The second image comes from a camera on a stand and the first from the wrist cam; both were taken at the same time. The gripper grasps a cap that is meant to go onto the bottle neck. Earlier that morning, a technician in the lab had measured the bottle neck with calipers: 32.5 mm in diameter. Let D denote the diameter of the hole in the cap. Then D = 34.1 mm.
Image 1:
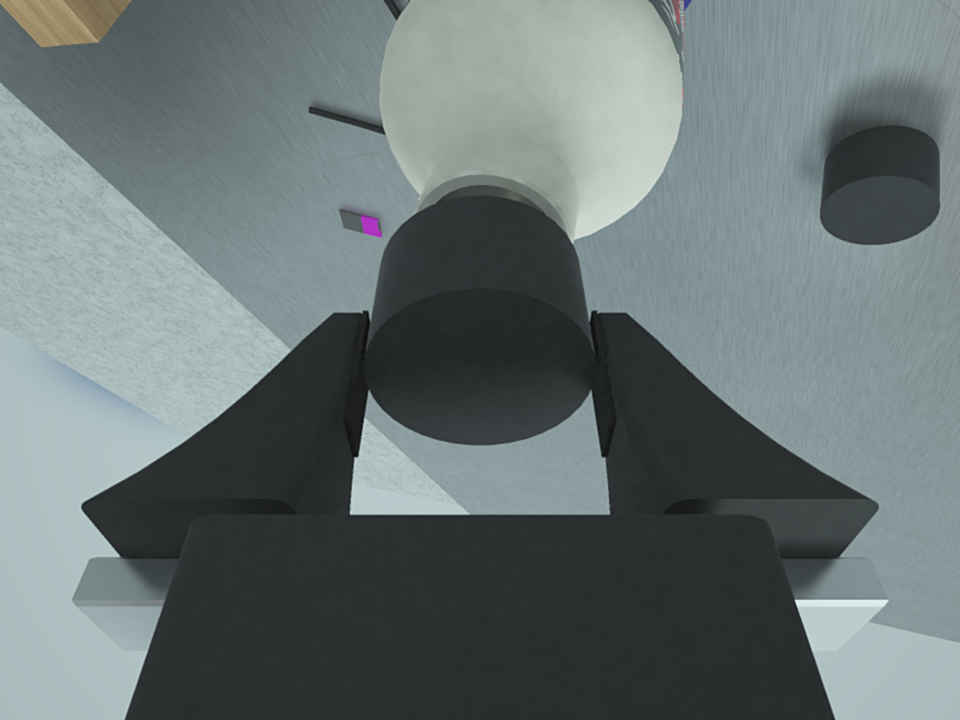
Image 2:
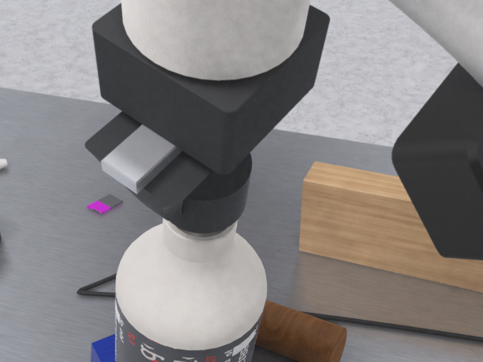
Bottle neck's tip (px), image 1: [490, 241]
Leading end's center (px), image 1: [480, 281]
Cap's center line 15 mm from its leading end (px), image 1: [480, 336]
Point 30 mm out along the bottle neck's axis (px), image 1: [458, 355]
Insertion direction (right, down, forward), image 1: [0.19, -0.76, 0.61]
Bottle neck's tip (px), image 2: [201, 214]
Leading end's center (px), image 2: [202, 195]
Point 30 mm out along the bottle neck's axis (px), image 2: [207, 162]
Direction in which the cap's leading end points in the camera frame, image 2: [-0.08, 0.58, 0.81]
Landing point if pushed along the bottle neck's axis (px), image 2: [200, 213]
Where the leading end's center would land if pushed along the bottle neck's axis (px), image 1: [490, 243]
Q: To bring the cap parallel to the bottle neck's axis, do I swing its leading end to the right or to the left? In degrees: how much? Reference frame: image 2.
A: Left, 2 deg
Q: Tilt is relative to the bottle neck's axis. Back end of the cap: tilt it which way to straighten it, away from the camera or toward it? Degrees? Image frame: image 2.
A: Away from the camera, 12°
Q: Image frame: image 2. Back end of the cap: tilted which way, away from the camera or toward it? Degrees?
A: Toward the camera, 12°
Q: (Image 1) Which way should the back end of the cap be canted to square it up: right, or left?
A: It should be canted left.
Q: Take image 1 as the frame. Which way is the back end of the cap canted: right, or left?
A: It's canted right.
